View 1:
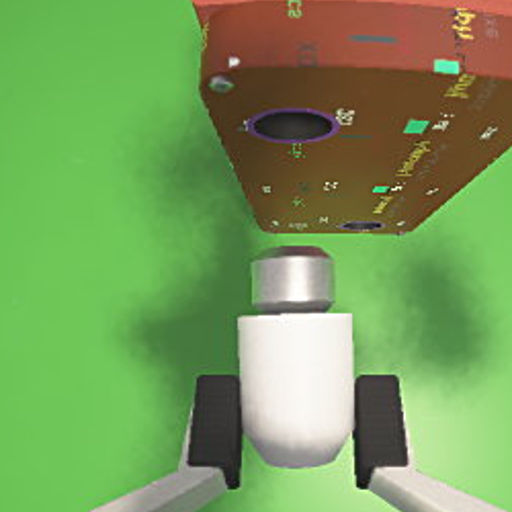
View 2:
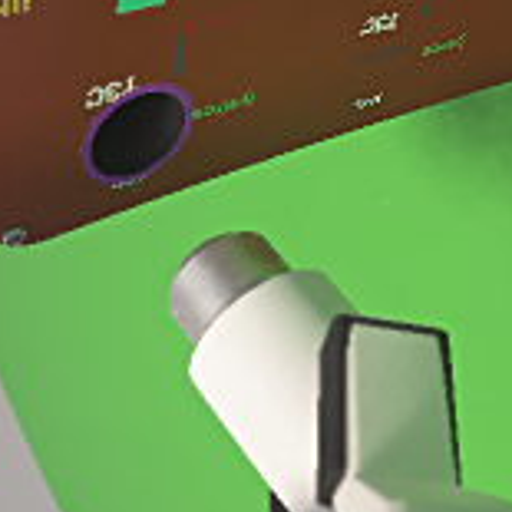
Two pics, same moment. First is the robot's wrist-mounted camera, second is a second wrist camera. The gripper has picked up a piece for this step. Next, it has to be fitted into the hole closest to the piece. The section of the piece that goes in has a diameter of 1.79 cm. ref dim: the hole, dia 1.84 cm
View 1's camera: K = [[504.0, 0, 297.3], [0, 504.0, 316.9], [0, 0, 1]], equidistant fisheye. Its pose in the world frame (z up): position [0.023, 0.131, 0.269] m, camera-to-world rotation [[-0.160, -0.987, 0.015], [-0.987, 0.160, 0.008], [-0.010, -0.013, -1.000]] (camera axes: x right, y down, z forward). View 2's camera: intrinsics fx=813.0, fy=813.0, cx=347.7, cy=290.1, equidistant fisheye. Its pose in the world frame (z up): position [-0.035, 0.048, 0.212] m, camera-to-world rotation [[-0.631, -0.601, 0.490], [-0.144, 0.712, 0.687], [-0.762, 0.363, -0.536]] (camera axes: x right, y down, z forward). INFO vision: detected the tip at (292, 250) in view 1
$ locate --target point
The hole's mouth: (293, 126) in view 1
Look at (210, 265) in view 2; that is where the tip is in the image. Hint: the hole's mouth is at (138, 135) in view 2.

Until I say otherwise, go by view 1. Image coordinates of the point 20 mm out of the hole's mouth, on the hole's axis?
(293, 209)
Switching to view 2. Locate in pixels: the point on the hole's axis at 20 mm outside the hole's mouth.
(198, 213)
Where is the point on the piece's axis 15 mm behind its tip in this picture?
(266, 336)
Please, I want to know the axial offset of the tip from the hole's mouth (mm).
30 mm
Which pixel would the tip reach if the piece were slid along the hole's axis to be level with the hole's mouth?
(118, 142)
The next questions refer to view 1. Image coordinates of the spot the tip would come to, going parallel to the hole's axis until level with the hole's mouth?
(292, 120)
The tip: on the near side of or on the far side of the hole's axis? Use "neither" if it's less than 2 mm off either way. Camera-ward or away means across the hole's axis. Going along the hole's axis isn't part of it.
near side
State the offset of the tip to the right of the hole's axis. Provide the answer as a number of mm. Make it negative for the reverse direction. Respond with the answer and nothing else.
0
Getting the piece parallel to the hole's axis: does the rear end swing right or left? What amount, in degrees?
left, 2 deg
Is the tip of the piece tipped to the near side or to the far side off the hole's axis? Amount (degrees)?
0 deg
